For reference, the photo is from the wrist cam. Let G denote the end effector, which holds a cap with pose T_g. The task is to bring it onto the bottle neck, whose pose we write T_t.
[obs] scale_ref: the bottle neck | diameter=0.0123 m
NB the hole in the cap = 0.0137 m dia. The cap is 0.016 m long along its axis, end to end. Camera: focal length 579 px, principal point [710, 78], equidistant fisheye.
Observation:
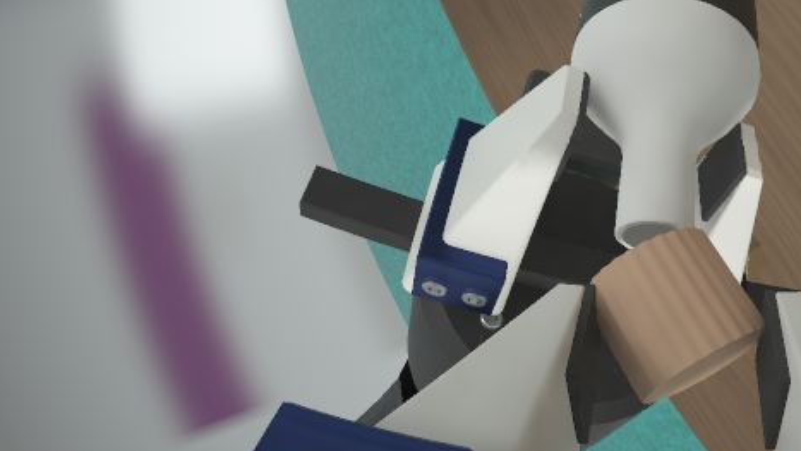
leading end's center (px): [646, 268]
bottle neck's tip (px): [654, 238]
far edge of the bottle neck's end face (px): [653, 254]
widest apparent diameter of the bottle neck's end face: 80 px
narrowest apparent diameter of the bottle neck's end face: 34 px
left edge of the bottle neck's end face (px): [614, 235]
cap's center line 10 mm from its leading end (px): [683, 329]
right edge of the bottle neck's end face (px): [694, 241]
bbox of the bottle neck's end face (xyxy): [614, 220, 694, 254]
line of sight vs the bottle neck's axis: 65°
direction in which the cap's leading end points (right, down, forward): [-0.52, -0.68, 0.51]
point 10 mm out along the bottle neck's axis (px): [650, 299]
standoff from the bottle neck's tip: 7.9 mm
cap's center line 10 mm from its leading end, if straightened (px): [642, 338]

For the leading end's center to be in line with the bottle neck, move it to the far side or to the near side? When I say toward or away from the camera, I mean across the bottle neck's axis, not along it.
far side

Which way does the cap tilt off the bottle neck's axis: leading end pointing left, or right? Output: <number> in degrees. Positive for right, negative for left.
-32
